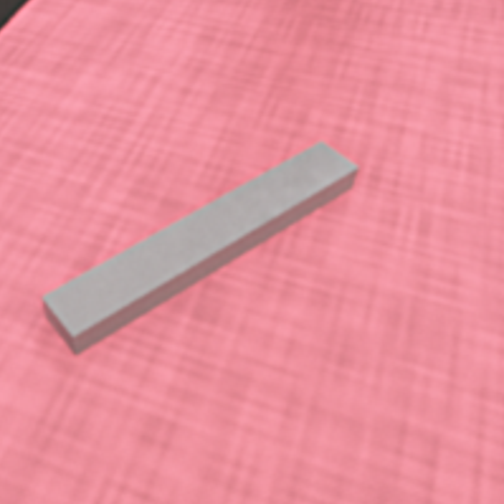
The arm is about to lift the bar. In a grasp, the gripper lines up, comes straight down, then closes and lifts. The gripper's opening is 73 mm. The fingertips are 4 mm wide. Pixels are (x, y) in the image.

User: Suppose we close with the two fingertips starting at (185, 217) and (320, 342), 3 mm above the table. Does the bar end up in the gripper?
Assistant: Yes
